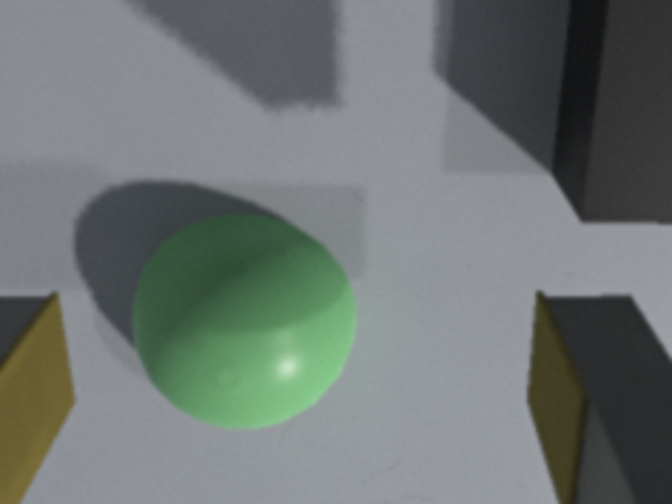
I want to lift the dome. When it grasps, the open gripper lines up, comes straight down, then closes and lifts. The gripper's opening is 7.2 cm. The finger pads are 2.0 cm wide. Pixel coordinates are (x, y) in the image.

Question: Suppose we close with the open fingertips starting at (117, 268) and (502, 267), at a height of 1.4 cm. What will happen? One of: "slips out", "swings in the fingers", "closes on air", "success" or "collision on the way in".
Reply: slips out
